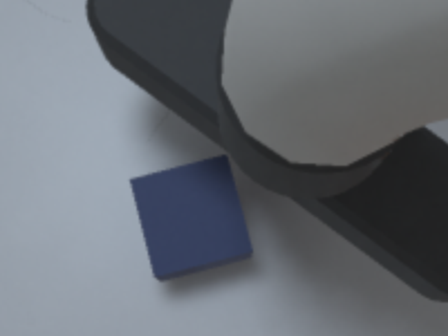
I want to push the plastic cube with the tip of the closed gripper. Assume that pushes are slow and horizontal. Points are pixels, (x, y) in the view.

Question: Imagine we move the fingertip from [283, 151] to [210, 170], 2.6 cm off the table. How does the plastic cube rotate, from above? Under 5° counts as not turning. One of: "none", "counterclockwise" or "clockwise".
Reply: counterclockwise
